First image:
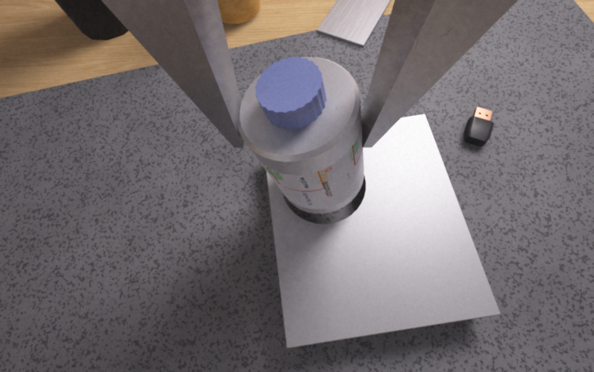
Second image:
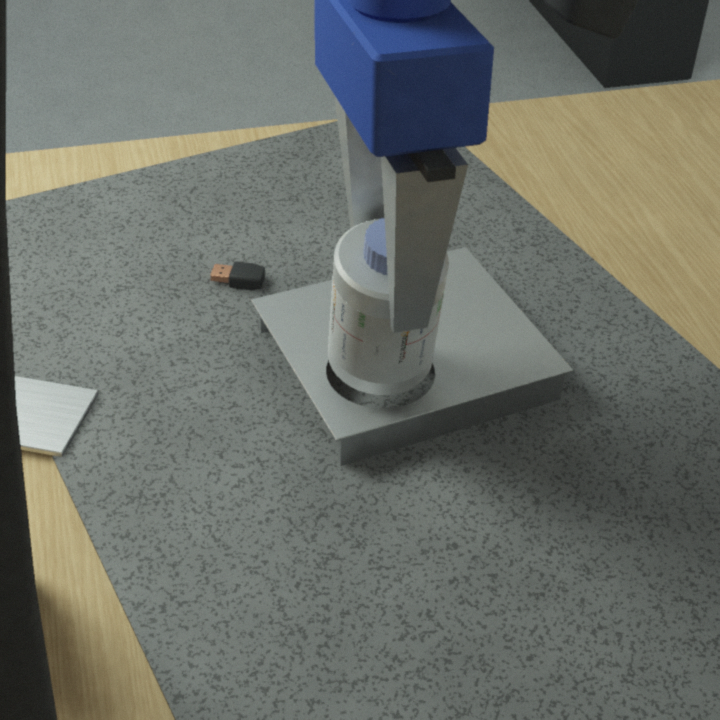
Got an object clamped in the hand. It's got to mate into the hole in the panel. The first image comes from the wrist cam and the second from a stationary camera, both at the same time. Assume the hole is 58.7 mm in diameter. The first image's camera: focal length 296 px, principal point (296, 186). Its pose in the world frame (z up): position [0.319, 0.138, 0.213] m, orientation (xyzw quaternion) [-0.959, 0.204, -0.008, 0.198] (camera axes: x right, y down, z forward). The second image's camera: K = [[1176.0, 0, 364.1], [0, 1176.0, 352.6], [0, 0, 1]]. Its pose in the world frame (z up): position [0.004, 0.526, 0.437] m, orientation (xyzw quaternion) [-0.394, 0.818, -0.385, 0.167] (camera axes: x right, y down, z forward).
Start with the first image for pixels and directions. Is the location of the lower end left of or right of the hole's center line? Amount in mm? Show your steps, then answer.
Lower end at (321, 174), hole at (323, 183)
Gap along the axis ≈ 11.8 mm
Pushed straight in, it lands at (321, 181)
Its miss has a component of 2.0 px left
Scale that way ≈ 1.44 px/mm
Offset = 2.0 / 1.44 = 1.4 mm
Final answer: Left, 1.4 mm
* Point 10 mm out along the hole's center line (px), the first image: (323, 177)
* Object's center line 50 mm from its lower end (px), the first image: (306, 133)
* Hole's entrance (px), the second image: (380, 371)
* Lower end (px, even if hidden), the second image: (380, 356)
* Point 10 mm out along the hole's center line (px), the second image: (381, 356)
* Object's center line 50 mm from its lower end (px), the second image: (387, 291)
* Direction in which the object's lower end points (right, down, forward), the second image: [-0.07, 0.65, 0.76]
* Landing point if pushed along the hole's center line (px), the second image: (379, 372)
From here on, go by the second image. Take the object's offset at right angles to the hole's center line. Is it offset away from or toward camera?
Toward
